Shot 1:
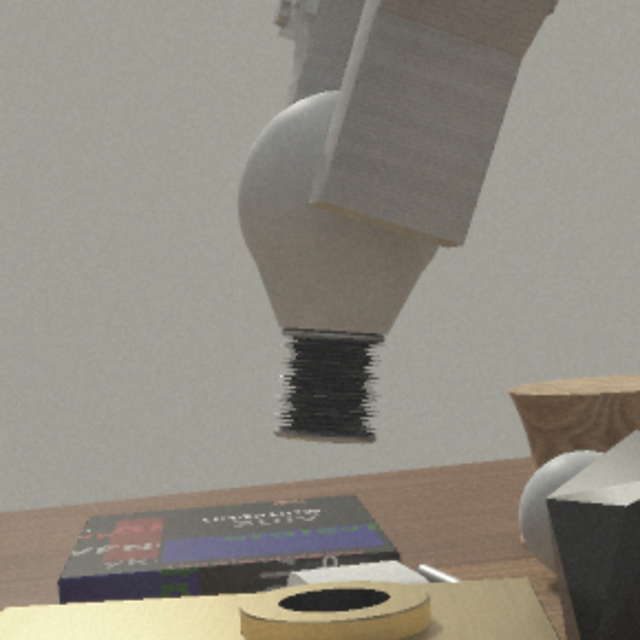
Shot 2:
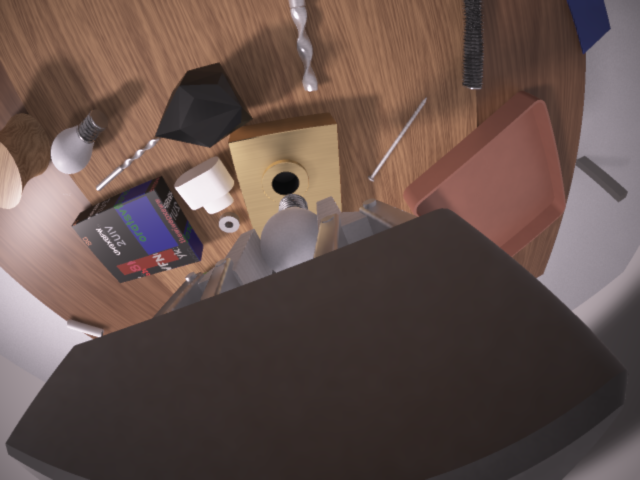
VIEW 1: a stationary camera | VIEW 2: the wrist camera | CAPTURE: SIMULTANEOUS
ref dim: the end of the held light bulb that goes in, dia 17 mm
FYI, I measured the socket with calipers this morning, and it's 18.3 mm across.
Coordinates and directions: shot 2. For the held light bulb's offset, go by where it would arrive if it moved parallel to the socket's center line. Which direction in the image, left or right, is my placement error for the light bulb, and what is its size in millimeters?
Right, 2.5 mm
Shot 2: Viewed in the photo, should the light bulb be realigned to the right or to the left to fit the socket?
Left
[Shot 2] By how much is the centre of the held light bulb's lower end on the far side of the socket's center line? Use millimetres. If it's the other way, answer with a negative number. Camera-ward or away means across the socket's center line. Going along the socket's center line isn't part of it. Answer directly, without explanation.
-0.4
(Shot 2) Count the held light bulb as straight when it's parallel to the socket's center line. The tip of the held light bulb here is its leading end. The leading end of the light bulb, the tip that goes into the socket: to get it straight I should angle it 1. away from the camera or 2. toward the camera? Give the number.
2
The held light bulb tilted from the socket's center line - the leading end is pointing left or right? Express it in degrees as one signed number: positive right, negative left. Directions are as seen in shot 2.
3
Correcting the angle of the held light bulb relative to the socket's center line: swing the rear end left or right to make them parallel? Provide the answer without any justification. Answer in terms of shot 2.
Right
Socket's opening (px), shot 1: (334, 599)
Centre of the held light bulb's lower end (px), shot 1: (324, 439)
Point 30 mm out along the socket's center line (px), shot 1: (321, 416)
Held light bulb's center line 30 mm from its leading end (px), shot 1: (339, 246)
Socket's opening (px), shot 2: (285, 183)
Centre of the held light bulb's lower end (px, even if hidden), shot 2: (293, 206)
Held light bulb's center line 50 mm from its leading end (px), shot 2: (296, 259)
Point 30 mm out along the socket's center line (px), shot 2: (289, 210)
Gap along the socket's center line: 26.5 mm
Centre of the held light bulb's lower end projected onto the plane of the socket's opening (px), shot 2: (289, 182)
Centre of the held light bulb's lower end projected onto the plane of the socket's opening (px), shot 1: (335, 603)
